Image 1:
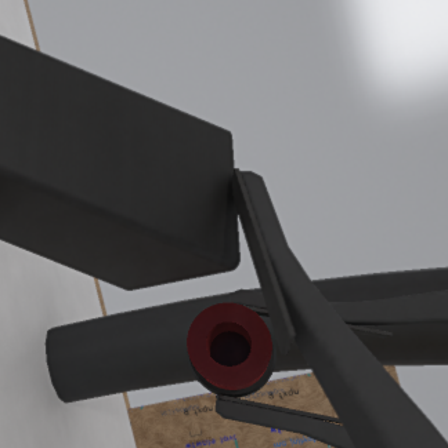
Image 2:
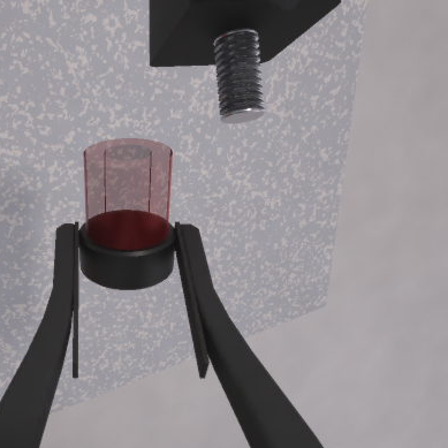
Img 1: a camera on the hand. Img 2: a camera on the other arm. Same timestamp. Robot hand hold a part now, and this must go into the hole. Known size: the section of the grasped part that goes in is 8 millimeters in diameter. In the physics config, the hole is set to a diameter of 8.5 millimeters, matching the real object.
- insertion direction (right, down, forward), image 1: [0.25, 0.30, 0.92]
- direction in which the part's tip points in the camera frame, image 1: [0.72, 0.25, 0.65]
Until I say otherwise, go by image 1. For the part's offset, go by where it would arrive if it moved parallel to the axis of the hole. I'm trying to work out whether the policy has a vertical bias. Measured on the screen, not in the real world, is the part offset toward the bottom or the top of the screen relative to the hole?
Top
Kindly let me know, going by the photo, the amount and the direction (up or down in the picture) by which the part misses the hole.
Up, 21 mm
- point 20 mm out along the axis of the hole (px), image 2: [129, 30]
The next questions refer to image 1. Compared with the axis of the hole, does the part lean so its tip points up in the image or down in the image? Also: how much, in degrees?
2° down
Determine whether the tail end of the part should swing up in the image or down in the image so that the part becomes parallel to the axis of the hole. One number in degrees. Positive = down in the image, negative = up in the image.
2
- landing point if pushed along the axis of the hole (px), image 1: [221, 237]
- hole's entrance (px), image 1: [228, 343]
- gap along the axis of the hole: 4 mm
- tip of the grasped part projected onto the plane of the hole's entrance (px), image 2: [239, 141]
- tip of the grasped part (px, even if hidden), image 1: [220, 231]
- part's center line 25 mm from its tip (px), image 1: [137, 197]
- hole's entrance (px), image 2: [127, 152]
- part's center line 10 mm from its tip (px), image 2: [237, 62]
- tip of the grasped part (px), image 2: [242, 117]
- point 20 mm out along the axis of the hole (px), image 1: [225, 330]
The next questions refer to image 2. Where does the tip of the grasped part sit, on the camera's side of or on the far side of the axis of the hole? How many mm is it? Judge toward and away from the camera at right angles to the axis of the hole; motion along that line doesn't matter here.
8 mm to the far side
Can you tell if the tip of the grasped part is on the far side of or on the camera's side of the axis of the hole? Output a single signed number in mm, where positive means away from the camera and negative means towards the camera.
8
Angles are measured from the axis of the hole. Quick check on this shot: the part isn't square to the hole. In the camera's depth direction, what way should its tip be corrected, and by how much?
Away from the camera, 31°
